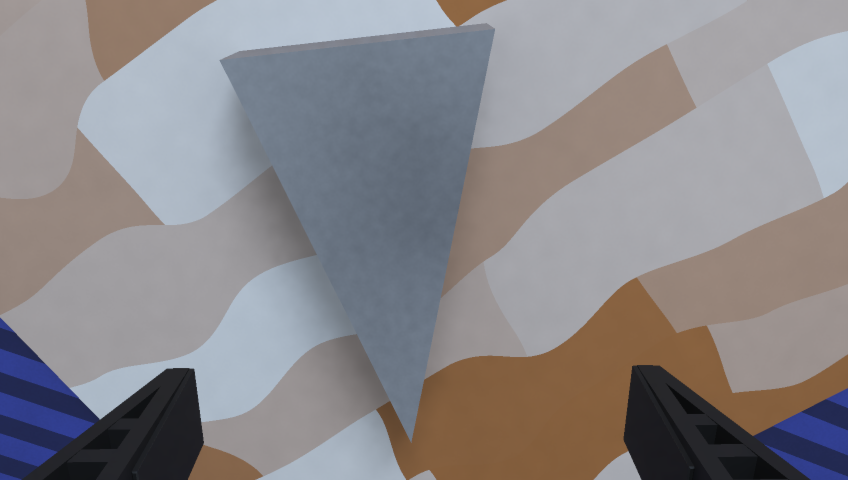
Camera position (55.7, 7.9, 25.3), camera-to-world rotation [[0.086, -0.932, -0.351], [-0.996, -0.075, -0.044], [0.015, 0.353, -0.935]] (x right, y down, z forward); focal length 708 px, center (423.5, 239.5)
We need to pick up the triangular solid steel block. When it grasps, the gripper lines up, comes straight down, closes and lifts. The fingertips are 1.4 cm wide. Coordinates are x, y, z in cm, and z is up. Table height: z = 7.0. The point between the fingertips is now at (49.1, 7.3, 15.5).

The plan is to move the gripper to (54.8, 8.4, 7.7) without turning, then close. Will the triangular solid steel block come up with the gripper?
No
